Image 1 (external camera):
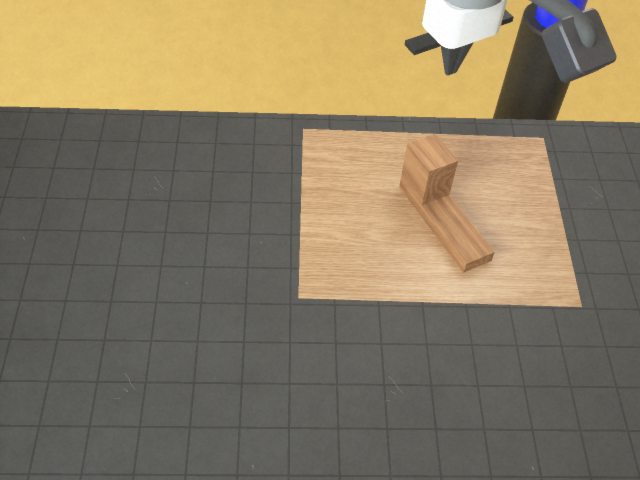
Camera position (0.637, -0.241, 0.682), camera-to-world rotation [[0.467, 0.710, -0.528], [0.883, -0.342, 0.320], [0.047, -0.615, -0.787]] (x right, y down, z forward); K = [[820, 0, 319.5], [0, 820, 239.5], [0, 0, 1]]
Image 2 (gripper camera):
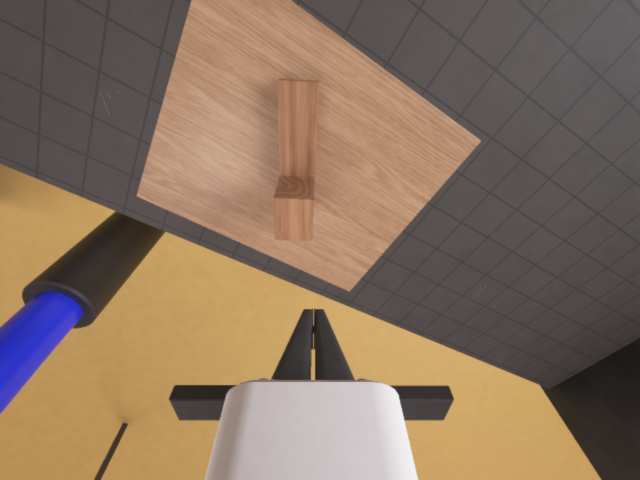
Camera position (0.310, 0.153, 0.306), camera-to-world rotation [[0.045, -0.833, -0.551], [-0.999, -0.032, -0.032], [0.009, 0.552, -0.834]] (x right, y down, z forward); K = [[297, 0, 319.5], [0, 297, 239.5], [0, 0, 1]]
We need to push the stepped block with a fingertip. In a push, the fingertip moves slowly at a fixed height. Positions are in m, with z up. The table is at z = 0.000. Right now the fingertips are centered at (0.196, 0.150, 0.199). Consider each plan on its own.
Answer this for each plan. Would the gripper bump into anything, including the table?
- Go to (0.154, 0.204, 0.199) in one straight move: No.
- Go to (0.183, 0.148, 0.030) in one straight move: Yes.
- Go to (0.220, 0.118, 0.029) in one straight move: No.
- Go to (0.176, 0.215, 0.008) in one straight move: Yes.
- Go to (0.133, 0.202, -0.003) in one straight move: Yes.
